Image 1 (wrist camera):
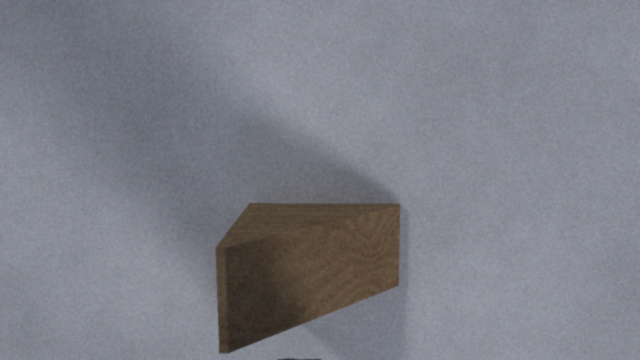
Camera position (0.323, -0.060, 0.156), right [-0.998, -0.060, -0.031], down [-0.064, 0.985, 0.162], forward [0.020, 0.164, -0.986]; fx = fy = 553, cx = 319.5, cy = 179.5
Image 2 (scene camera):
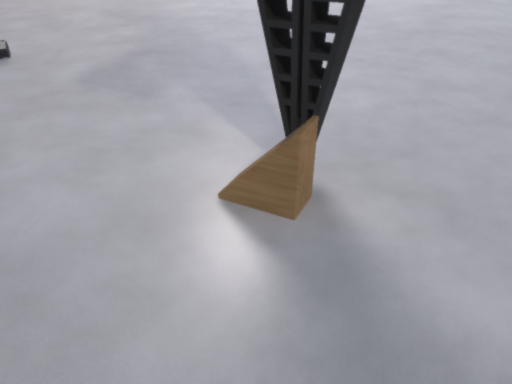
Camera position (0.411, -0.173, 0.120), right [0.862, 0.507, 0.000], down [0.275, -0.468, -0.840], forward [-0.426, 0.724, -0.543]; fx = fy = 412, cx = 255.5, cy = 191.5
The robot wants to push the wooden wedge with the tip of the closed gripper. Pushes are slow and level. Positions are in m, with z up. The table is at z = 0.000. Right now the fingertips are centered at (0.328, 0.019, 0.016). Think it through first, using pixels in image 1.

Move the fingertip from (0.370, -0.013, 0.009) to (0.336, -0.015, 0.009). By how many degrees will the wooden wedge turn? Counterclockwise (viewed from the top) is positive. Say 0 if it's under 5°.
Center of mass: (298, 259)
Path: (154, 251) to (278, 252)
The line of the push goes through the center of mass.
That leaves almost no lever to turn it.
Answer: 0
